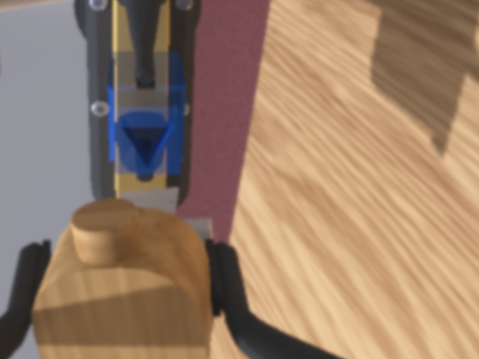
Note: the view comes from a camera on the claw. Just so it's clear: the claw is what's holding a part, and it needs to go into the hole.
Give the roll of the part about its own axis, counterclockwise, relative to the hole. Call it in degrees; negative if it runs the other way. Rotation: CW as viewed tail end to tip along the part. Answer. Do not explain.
9
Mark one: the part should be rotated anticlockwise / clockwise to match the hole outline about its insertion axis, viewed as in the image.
clockwise
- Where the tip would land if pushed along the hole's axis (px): (147, 140)
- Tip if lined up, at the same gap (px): (151, 204)
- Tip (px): (151, 203)
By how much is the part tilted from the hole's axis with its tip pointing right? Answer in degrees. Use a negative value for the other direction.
7
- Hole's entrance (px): (147, 141)
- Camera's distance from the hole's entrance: 16.3 cm
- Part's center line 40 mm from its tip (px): (123, 339)
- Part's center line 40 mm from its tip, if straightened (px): (159, 341)
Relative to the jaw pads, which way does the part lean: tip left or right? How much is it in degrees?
Right, 7 degrees
